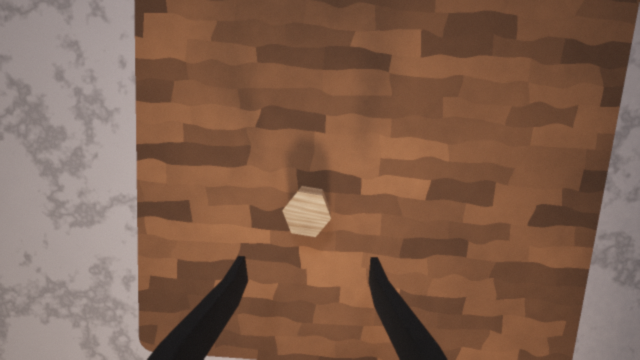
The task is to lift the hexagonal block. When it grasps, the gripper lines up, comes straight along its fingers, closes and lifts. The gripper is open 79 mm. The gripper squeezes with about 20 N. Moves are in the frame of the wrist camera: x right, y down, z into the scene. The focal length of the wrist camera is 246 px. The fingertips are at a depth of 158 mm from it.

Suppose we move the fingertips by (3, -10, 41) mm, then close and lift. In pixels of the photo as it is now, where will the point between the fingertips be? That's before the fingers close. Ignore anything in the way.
(314, 238)

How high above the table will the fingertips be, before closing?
27 mm

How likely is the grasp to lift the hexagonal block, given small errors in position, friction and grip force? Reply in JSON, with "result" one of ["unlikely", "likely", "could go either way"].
{"result": "could go either way"}
